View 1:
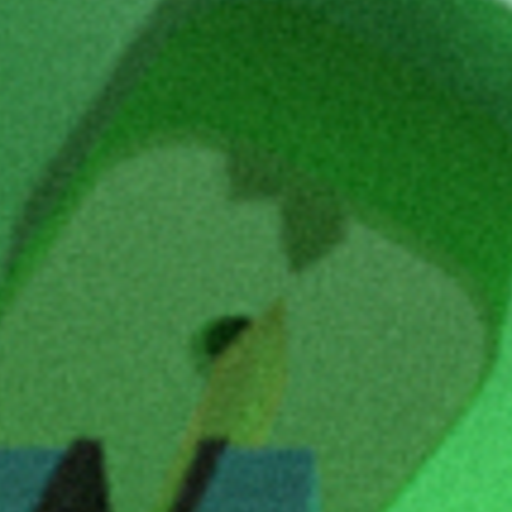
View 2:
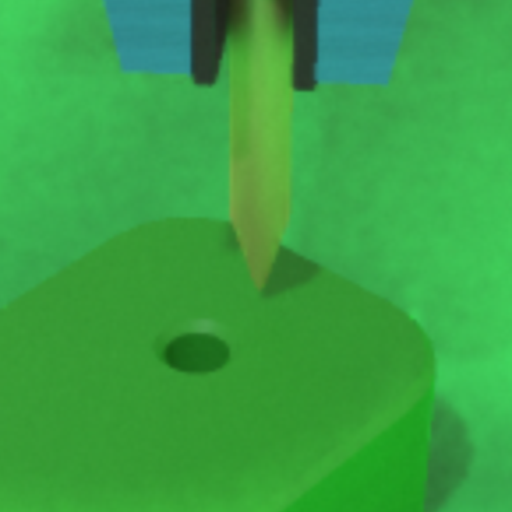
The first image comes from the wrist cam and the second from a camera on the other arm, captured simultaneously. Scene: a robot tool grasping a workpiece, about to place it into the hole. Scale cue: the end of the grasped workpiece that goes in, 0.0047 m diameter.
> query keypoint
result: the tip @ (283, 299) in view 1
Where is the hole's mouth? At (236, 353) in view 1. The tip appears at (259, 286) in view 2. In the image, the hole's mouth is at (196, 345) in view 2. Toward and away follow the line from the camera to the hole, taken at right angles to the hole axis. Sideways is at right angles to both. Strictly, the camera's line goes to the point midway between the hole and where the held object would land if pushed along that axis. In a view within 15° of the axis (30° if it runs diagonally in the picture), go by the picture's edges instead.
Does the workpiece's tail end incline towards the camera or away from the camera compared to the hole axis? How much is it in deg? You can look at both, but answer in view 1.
Towards, 1°
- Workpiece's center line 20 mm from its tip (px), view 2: (260, 69)

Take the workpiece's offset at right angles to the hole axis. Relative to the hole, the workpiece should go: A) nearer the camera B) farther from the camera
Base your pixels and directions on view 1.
B

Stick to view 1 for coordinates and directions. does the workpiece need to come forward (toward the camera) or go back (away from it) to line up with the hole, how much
back, 7 mm
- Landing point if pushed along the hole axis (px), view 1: (289, 282)
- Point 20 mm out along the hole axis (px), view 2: (194, 134)
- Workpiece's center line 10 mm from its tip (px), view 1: (237, 408)

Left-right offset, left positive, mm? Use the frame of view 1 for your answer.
-2 mm
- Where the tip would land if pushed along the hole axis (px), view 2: (259, 302)
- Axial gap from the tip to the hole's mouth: 2 mm
